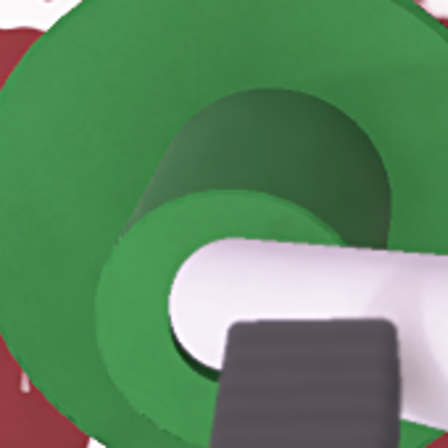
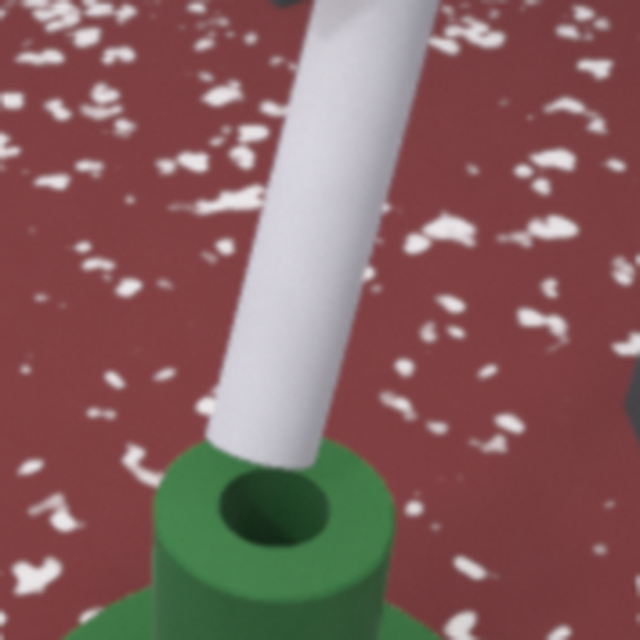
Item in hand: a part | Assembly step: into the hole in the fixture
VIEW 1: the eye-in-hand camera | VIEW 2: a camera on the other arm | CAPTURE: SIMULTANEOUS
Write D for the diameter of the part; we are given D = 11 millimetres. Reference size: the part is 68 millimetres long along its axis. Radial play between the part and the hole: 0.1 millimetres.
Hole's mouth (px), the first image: [235, 325]
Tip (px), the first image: [234, 304]
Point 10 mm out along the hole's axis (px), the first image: [221, 368]
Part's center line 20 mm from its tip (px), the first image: [321, 319]
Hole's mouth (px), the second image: [274, 507]
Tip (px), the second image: [260, 447]
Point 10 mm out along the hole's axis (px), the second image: [280, 434]
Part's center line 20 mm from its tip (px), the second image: [310, 254]
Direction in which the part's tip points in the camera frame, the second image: [-0.22, 0.95, 0.24]
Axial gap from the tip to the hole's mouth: 5 mm
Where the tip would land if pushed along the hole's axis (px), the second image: [257, 482]
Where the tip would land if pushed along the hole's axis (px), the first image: [240, 285]

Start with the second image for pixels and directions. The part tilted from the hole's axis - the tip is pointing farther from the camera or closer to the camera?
Closer

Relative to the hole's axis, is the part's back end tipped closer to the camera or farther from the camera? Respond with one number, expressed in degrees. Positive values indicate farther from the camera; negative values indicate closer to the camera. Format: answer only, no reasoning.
28

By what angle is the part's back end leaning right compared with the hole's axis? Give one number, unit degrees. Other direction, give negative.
10

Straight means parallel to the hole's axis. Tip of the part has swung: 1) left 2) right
1

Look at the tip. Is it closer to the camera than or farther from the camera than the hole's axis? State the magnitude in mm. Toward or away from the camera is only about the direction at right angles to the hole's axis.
3 mm farther
